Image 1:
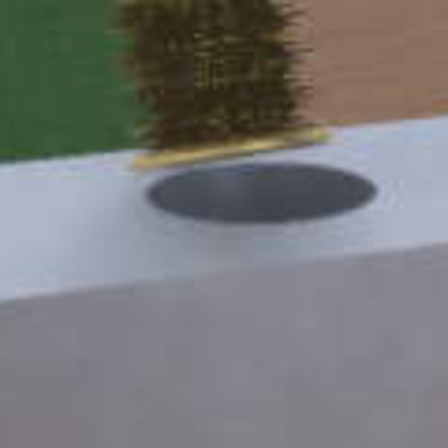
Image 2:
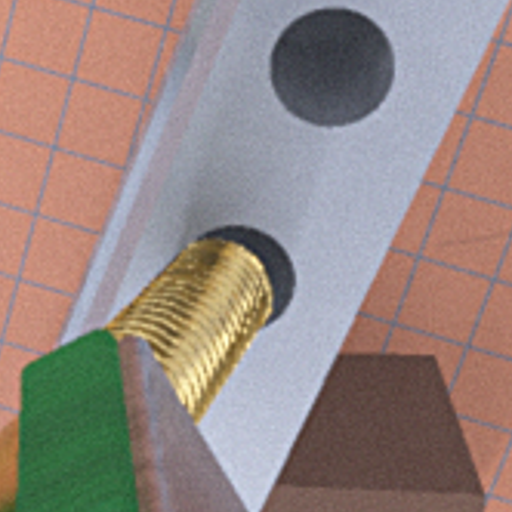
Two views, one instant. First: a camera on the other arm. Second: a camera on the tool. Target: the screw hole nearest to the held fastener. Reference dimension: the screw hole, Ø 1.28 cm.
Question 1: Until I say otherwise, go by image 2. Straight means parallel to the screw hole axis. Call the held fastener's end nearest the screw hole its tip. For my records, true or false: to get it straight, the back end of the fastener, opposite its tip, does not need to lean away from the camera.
False

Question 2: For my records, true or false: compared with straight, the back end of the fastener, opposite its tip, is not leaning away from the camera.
True

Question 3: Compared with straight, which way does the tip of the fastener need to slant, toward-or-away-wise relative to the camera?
Toward the camera

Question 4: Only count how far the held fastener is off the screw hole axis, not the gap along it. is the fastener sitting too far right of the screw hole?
no

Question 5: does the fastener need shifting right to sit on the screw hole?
yes

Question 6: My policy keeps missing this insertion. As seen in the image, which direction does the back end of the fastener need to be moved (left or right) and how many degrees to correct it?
Right, 15 degrees
